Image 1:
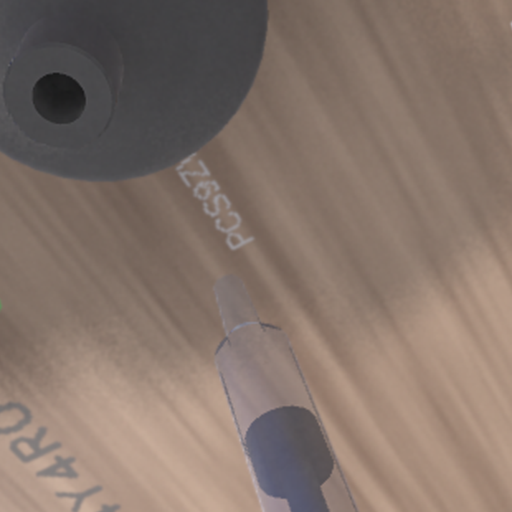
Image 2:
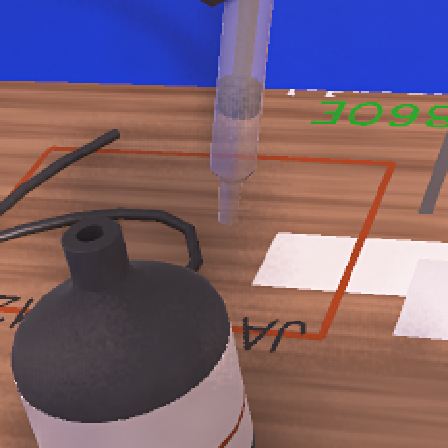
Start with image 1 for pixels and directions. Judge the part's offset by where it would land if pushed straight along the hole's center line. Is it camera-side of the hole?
No.
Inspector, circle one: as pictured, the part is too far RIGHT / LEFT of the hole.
Right
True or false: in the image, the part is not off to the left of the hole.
True
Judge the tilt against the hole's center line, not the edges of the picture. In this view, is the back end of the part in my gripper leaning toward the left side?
No
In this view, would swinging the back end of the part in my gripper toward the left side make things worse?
No
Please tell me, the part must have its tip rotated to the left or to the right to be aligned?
To the right.
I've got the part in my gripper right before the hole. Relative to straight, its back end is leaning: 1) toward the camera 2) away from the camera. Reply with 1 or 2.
2
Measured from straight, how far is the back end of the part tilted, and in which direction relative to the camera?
4°, away from the camera
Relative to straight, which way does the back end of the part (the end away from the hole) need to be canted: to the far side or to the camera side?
Camera side
